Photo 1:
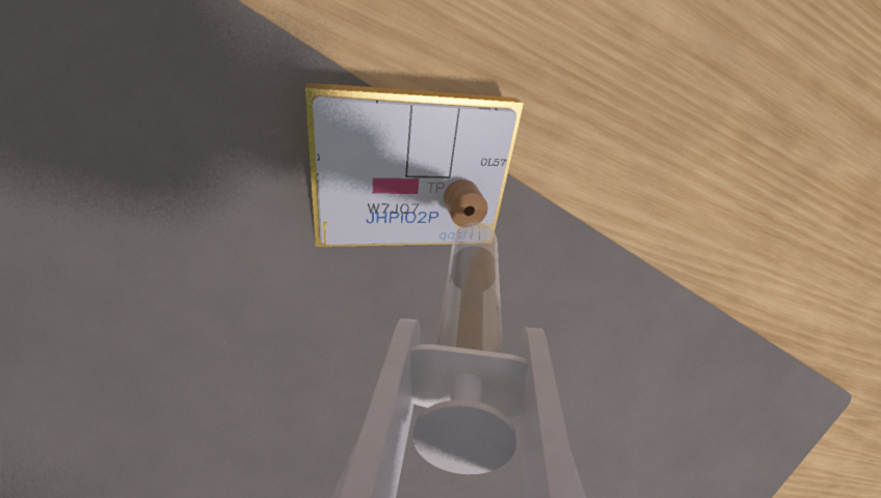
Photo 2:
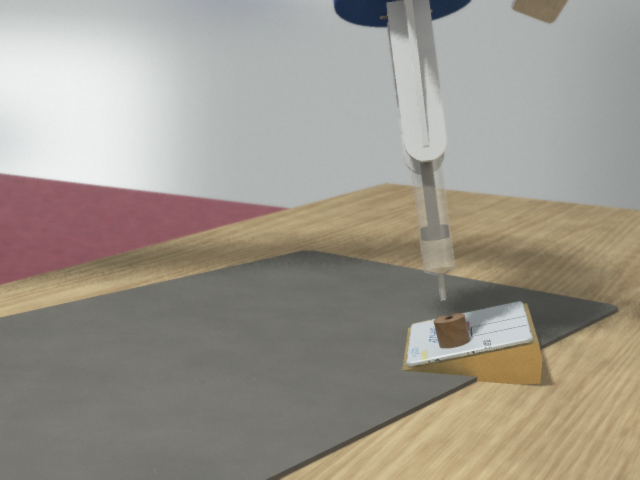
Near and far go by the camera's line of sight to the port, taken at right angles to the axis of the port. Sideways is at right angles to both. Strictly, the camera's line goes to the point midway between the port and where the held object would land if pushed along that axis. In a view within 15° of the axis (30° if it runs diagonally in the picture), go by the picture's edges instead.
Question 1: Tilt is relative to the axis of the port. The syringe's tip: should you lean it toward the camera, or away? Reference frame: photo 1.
toward
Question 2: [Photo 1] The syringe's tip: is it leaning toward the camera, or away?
away
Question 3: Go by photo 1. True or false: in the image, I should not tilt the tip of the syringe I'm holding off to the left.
False
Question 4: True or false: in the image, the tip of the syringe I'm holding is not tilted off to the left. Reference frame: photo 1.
True
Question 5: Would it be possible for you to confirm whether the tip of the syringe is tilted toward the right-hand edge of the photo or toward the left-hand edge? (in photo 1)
It is tilted toward the right-hand edge.
